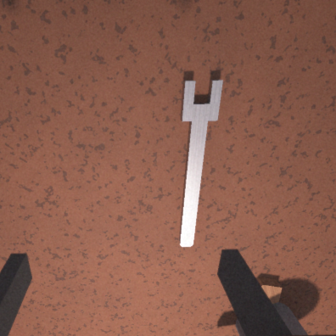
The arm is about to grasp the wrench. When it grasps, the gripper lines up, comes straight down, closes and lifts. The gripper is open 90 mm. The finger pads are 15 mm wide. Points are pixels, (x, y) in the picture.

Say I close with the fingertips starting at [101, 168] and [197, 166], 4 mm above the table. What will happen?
A finger hits the wrench on the way in.
